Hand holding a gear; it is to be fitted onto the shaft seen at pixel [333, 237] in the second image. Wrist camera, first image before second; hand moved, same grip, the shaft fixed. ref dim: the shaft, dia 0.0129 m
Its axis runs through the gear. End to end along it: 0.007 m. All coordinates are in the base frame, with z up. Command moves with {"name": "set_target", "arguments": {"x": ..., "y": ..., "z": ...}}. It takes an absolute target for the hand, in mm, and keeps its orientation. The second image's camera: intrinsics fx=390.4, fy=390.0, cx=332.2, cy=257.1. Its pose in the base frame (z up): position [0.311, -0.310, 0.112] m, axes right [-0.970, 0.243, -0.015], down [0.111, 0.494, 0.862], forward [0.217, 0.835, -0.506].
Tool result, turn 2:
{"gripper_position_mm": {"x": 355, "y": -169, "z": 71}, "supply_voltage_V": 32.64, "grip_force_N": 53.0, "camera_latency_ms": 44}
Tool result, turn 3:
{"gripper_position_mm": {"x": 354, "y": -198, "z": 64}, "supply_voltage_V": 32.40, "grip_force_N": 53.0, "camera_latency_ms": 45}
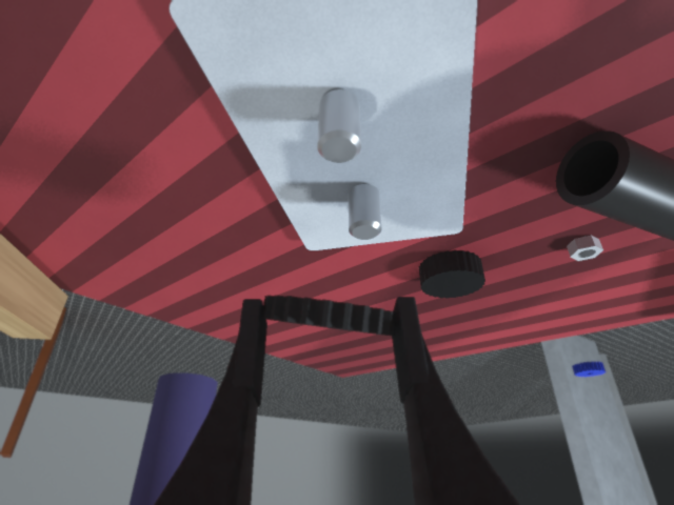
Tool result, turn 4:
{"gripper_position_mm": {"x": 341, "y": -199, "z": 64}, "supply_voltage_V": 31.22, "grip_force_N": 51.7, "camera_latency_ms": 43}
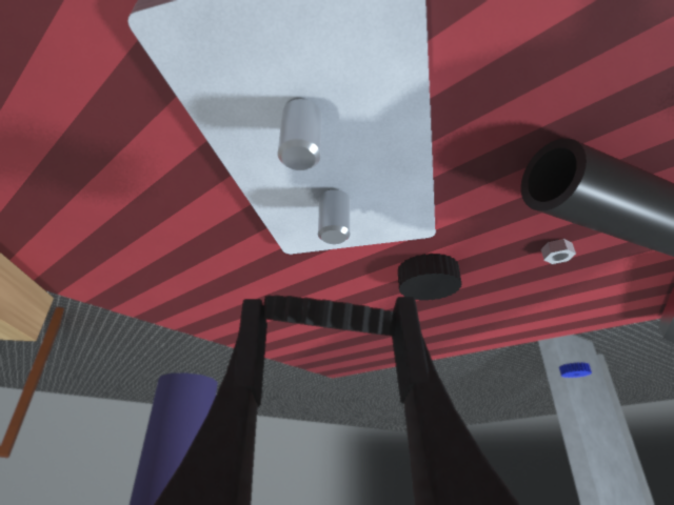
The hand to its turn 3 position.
{"name": "set_target", "arguments": {"x": 354, "y": -198, "z": 64}}
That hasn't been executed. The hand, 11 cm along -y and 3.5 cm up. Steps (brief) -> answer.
Now at {"x": 341, "y": -199, "z": 64}
Move by {"x": 0, "y": -110, "z": 35}
x: 341 + 0 = 341
y: -199 - 110 = -309
z: 64 + 35 = 99
=> {"name": "set_target", "arguments": {"x": 341, "y": -309, "z": 99}}
